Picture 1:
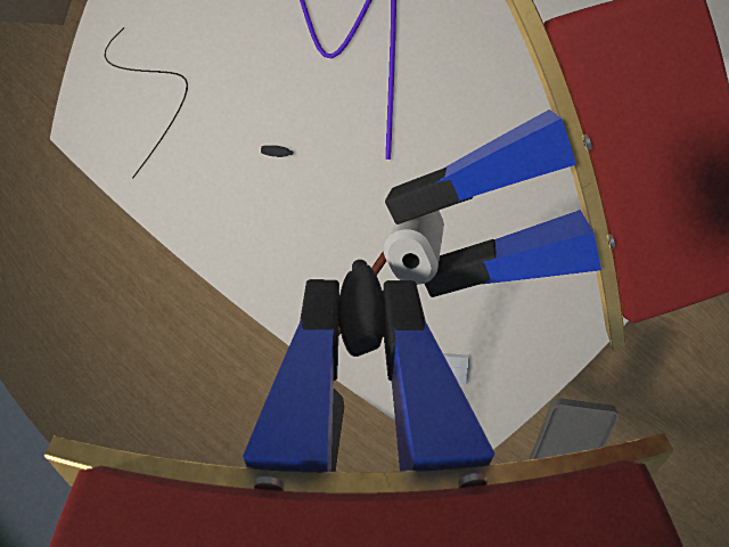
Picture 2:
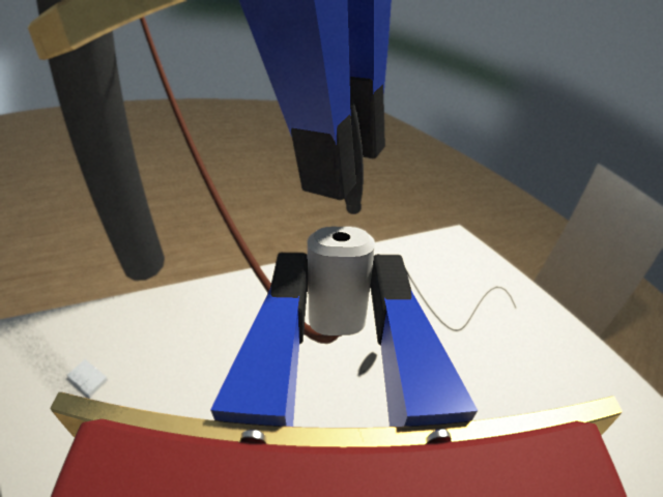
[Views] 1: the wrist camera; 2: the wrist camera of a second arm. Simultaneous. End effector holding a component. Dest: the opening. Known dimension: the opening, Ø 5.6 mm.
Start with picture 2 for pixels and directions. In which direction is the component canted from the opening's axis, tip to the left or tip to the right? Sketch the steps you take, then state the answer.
Tip at [354, 210]
10 mm back along its center line: [352, 187]
If it were straight, that would be at [355, 183]
The difference has a component of 3.5 px to the left
At about 3.03 px/mm, that's 3.5 / 3.03 = 1.2 mm
Its rear end leans asin(1.2 / 10) = 7° that way, so its tip points to the right
So: Right

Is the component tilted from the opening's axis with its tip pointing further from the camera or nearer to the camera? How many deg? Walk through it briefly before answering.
If it were straight, the component would be seen about 63° from end-on
It's seen about 49° from end-on
Its rear end leans 63 - 49 = 14° nearer to the camera, so its tip points further from the camera
So: 14° further

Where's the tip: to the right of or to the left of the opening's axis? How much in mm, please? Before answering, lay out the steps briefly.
Tip at [354, 210], opening at [341, 236]
Gap along the axis ≈ 0.8 mm
Pushed straight in, it lands at [353, 212]
Its miss has a component of 11.2 px to the right
Scale that way ≈ 3.06 px/mm
Offset = 11.2 / 3.06 = 3.7 mm
So: 3.7 mm right

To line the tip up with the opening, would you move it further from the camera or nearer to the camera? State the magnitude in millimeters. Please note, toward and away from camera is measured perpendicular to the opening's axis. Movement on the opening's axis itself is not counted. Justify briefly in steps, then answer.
Picture 2: tip at [354, 210], opening at [341, 236]
Picture 1: tip at [359, 264], opening at [410, 261]
Let g be the gap along the axis, d the offset away from picture 2's camera, and s the offset to the right in picture 2
s ≈ 3.6 mm
In picture 2 it looks 9.4 mm out along the axis: 0.86 g + 0.52 d - 0.01 s = 9.4
In picture 1 it looks -16.1 mm across the axis (right is positive): -0.83 d - 0.56 s = -16.1
Solving: g = 0.7 mm, d = 17.0 mm
So: 17.0 mm nearer
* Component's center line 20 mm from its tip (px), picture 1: [361, 299]
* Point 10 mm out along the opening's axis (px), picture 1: [406, 276]
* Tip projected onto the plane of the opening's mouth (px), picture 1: [360, 263]

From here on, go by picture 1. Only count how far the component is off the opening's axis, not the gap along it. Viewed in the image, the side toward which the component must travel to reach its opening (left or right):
Right

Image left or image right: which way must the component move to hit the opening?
Image right
